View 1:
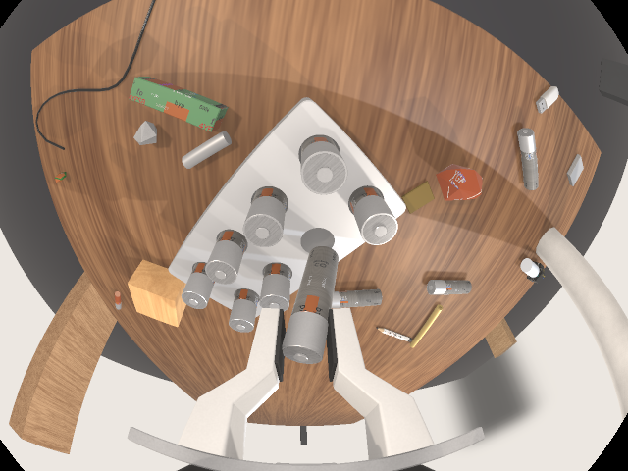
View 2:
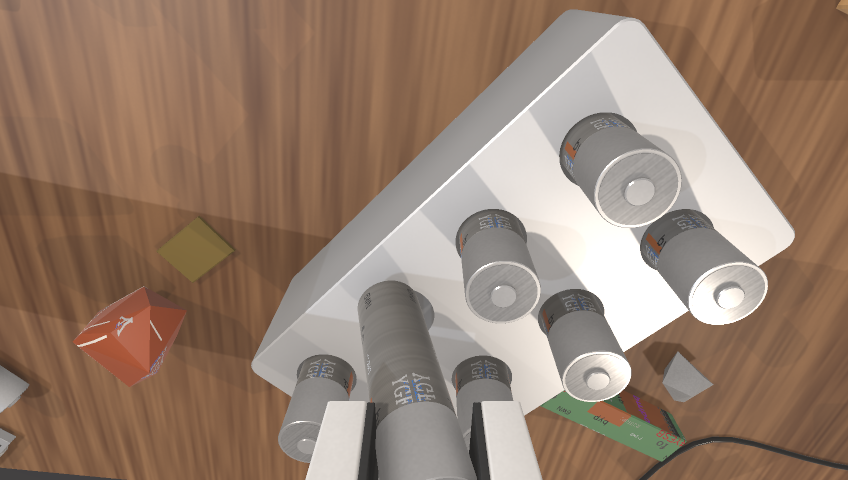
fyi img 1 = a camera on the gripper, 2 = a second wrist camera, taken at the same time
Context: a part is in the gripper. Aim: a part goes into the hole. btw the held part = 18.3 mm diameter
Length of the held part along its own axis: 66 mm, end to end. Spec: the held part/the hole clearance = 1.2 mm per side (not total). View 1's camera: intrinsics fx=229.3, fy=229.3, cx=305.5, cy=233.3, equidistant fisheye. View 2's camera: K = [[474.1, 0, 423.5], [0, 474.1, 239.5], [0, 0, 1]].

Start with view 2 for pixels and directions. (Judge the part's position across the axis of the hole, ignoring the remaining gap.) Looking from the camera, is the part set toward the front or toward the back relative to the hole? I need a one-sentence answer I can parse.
It is set toward the front.
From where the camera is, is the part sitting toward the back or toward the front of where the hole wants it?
front
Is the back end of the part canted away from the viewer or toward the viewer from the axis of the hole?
Toward
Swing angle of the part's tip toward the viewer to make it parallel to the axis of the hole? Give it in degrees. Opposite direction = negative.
2
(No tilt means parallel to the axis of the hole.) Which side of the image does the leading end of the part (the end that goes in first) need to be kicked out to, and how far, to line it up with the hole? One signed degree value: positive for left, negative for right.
-12°
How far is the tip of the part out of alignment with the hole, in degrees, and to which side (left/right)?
12 degrees, left
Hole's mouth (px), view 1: (317, 241)
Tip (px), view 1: (323, 257)
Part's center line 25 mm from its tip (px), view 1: (317, 287)
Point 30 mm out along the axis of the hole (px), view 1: (320, 277)
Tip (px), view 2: (388, 305)
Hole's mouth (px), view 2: (401, 315)
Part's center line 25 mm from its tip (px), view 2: (400, 362)
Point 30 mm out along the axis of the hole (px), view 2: (395, 384)
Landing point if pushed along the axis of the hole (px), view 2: (389, 294)
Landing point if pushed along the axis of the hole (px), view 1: (323, 251)
